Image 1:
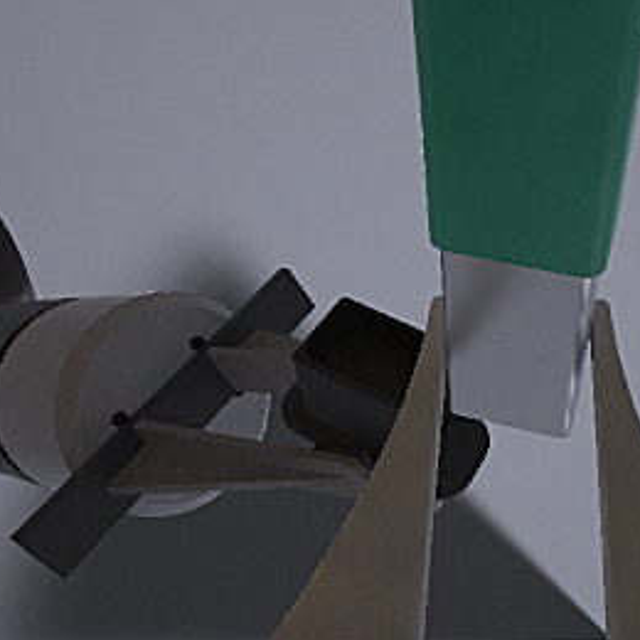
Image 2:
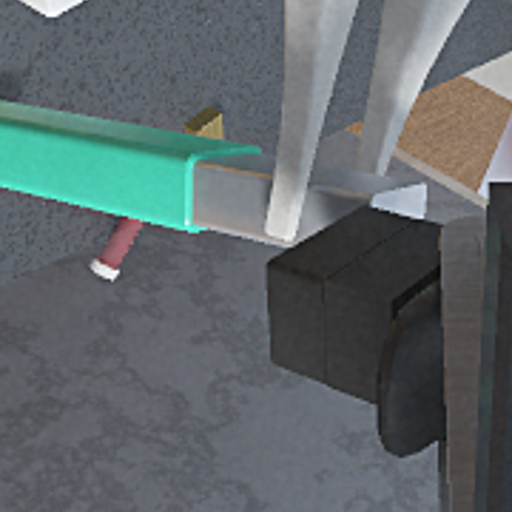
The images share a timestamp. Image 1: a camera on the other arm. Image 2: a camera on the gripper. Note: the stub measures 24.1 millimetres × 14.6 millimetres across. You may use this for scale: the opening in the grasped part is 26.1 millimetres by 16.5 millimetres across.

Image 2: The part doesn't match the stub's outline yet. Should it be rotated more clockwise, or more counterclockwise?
It should be rotated more clockwise.
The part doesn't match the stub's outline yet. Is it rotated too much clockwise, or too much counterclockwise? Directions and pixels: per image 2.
It's rotated too much counterclockwise.
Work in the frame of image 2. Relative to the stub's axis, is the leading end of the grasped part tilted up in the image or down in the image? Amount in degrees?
3° up
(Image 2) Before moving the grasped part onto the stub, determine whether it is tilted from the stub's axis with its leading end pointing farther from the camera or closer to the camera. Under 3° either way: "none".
none
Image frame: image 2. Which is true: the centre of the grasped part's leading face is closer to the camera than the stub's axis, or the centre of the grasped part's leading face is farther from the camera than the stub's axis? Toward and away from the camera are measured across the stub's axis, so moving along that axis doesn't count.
closer
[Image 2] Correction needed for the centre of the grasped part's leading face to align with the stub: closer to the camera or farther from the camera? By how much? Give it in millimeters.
30 mm farther
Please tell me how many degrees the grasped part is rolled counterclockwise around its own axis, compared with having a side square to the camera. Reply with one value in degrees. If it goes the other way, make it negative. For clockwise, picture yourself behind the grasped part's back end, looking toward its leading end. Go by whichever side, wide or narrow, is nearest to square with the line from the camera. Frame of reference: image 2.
33
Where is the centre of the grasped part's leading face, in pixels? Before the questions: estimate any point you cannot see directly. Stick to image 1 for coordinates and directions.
(373, 351)
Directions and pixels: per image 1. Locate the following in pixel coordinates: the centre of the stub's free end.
(516, 396)
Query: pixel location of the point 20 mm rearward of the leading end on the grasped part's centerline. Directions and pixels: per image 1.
(381, 401)
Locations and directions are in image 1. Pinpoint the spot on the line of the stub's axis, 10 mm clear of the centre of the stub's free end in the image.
(514, 424)
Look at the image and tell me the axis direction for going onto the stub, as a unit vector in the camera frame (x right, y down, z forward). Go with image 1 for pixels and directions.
[0.01, -0.66, -0.75]
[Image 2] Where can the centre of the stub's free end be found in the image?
(397, 223)
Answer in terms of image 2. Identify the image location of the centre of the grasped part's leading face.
(320, 281)
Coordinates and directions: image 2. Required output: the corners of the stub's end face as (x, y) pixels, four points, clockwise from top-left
(371, 195), (427, 182), (420, 248), (365, 268)
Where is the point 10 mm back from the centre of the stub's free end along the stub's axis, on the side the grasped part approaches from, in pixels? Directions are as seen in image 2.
(441, 232)
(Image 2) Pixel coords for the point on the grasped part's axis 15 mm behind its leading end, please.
(393, 304)
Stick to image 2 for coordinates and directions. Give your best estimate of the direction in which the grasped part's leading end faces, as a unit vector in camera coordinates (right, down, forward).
[-0.85, -0.27, 0.45]
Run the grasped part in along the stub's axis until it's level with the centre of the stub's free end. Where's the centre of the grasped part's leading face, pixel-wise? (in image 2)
(307, 278)
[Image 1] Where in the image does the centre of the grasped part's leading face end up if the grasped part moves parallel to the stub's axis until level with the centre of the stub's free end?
(372, 343)
